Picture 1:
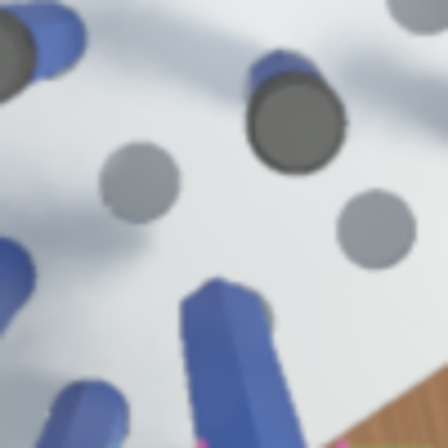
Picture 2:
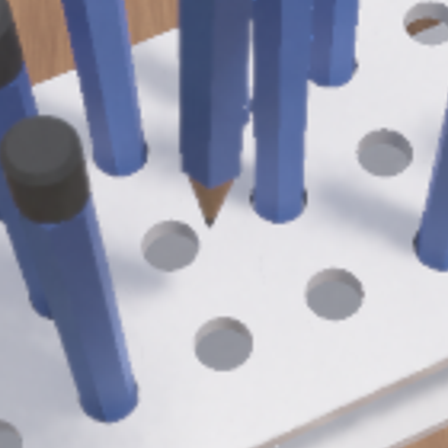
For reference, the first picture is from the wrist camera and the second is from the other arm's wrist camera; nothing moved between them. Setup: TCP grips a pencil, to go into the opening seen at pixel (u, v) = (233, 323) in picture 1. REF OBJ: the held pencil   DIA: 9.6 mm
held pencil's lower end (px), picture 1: (210, 282)
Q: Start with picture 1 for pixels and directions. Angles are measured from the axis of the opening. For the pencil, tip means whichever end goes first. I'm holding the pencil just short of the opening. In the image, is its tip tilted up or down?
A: Up
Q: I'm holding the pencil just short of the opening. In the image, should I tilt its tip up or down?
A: Down
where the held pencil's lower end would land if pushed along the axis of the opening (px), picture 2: (215, 297)
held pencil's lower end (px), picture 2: (209, 225)
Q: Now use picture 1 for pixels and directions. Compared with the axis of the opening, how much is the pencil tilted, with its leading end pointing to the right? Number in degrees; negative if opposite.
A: -3.5
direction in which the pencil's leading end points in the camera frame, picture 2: [-0.05, 0.28, 0.96]
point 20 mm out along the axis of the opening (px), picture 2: (219, 286)
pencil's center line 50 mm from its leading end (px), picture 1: (235, 390)
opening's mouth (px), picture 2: (223, 343)
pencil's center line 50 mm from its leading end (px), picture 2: (215, 26)
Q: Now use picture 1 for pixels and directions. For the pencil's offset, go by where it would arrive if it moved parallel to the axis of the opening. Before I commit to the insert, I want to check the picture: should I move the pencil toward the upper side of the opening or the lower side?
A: Move it toward the lower side in the picture.
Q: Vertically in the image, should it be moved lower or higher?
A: Lower
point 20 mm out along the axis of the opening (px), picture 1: (232, 350)
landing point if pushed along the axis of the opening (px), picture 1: (213, 256)
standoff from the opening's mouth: 23.6 mm
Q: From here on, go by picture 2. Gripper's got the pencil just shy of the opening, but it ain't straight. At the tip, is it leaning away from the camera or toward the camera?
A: Away
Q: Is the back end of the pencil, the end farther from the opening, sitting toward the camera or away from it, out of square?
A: Toward the camera
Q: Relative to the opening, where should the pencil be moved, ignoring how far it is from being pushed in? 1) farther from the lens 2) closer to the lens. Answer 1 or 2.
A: 2
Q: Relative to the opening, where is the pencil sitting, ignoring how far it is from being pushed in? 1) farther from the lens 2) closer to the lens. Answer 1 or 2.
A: 1
